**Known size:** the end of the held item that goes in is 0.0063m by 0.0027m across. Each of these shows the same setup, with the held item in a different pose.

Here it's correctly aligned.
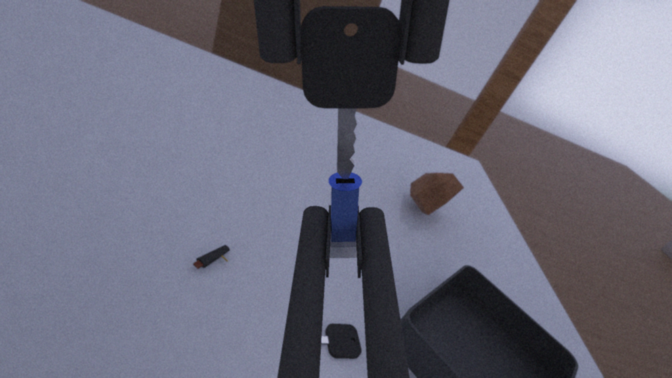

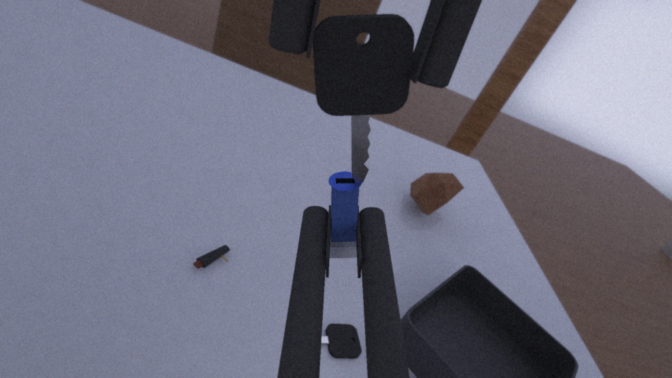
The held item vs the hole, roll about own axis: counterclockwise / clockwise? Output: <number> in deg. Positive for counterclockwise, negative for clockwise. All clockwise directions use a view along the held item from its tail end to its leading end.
0
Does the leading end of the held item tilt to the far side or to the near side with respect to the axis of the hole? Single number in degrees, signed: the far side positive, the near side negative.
2
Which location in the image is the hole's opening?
[345, 180]
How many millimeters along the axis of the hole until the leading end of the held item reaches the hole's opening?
0.2 mm

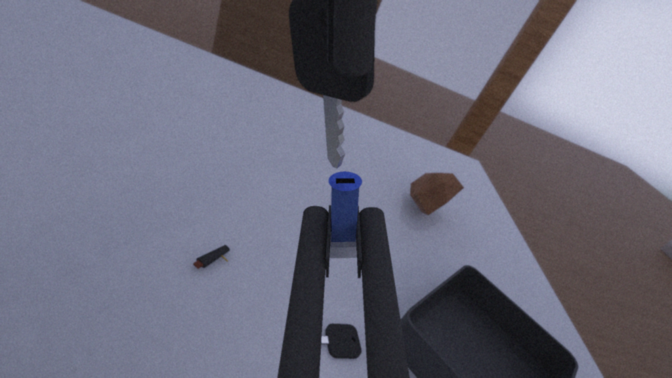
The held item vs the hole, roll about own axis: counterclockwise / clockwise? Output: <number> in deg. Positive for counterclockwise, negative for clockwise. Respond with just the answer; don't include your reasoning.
-39
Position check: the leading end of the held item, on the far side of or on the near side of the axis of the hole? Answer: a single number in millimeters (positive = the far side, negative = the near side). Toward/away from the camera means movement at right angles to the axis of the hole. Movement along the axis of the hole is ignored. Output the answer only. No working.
3.1
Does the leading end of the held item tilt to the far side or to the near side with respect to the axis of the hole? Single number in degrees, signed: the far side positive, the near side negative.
0
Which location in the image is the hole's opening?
[345, 180]
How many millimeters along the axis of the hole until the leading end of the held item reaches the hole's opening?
4.3 mm

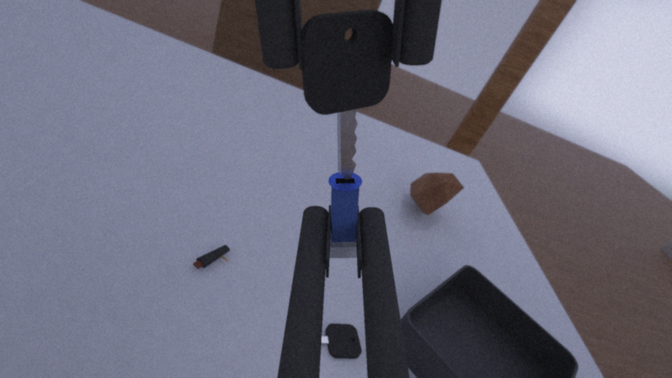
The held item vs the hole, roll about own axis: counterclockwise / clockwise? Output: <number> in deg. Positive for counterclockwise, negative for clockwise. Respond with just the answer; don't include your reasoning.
21
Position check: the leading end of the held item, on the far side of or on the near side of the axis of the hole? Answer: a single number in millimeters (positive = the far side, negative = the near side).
2.2
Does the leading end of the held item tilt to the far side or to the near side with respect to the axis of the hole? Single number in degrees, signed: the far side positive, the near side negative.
0
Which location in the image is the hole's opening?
[345, 180]
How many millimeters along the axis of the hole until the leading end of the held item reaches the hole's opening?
0.2 mm

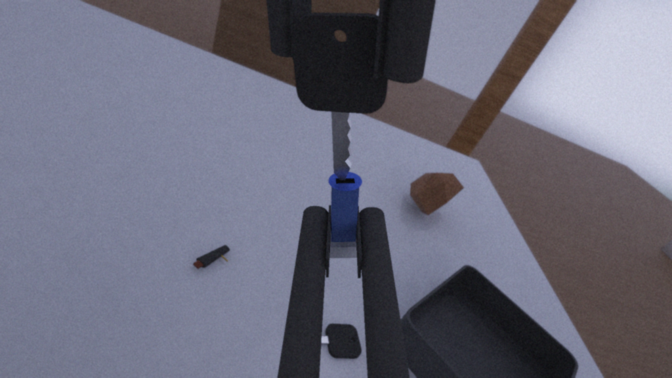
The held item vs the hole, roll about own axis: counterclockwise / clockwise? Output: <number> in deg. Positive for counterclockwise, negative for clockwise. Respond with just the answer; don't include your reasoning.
-13
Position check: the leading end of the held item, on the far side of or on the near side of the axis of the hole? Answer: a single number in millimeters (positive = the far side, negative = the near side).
1.5
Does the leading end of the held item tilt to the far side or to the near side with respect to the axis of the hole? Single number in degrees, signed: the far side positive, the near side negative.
2
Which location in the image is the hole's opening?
[345, 180]
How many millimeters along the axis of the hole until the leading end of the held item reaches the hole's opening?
0.2 mm

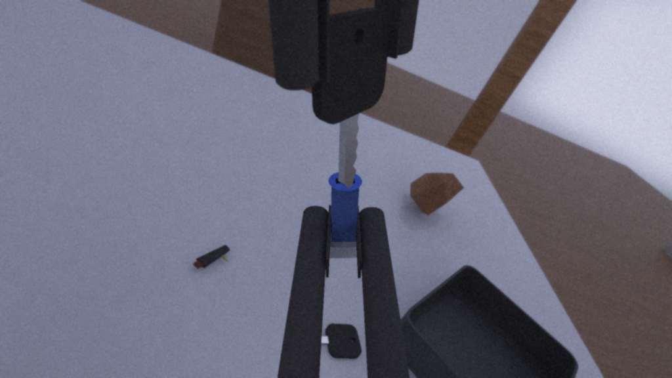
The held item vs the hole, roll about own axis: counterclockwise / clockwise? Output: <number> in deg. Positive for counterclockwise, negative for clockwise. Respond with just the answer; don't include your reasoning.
45
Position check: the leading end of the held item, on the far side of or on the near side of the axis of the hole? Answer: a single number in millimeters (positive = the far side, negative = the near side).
-5.1
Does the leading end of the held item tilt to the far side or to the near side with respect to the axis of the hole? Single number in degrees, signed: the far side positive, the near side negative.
0
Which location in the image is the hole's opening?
[345, 180]
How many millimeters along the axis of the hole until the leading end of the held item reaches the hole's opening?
1.7 mm

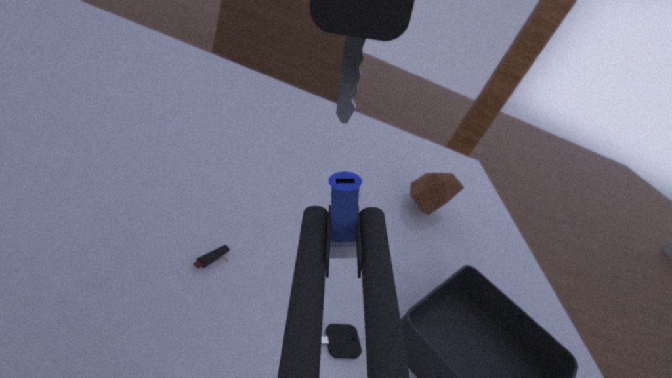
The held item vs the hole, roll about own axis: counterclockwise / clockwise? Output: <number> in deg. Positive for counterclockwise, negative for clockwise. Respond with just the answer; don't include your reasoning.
-8
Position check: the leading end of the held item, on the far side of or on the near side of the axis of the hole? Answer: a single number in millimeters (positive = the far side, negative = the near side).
3.1
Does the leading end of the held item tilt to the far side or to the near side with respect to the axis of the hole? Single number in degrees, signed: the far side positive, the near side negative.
-1
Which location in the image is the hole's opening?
[345, 180]
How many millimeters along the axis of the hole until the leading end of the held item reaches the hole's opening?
21.8 mm

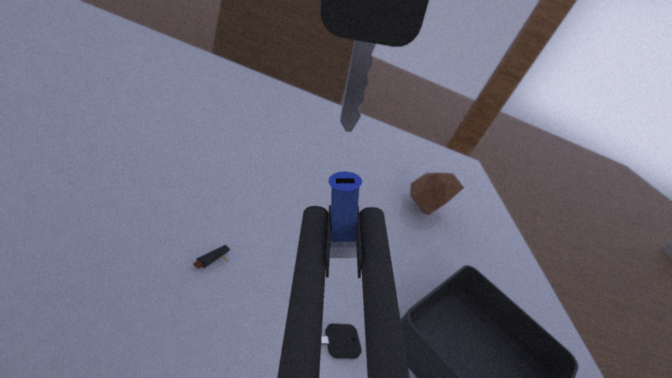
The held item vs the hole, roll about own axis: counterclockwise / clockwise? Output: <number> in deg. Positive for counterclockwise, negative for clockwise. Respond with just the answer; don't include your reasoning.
0
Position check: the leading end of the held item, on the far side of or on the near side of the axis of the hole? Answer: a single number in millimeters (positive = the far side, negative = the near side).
-2.3
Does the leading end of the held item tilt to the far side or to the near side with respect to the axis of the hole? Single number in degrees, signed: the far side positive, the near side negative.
-5
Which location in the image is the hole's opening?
[345, 180]
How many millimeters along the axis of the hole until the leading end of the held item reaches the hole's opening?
21.6 mm
